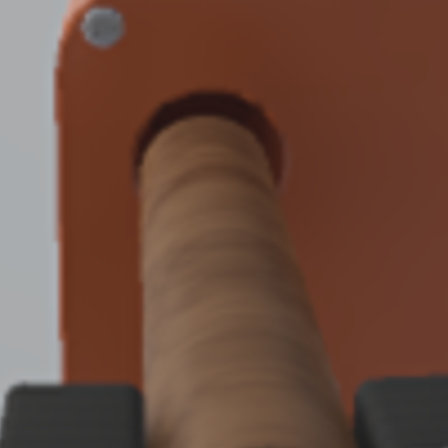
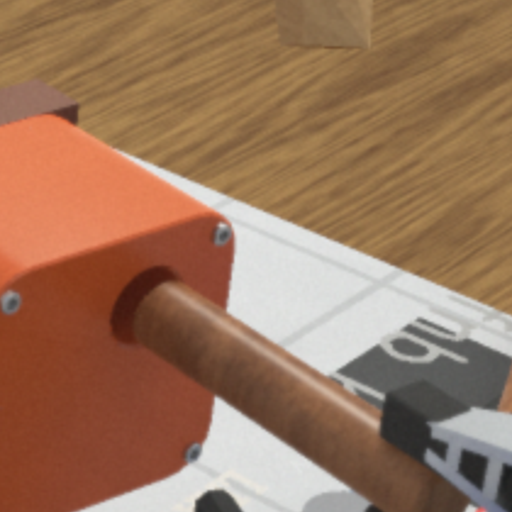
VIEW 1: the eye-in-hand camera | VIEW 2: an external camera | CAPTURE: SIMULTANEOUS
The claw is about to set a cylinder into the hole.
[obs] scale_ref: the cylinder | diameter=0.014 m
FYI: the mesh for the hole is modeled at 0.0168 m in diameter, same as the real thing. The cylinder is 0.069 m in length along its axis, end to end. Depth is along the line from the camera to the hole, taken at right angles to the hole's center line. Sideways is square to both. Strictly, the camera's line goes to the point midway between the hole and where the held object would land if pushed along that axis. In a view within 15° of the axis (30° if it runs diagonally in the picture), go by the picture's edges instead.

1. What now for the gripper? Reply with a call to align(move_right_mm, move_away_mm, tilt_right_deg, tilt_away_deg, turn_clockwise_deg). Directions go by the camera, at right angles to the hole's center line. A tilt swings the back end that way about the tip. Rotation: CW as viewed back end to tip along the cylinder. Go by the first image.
align(0.8, 0.1, 0, 0, 0)
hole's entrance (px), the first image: (210, 165)
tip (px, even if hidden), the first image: (204, 174)
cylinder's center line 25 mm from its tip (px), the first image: (219, 265)
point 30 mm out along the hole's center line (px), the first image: (229, 273)
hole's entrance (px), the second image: (147, 307)
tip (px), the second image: (158, 311)
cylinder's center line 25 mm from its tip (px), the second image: (254, 375)
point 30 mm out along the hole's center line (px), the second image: (262, 385)
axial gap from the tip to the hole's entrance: 0.30 cm
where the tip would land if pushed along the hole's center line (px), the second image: (147, 304)
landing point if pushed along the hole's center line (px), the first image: (203, 165)
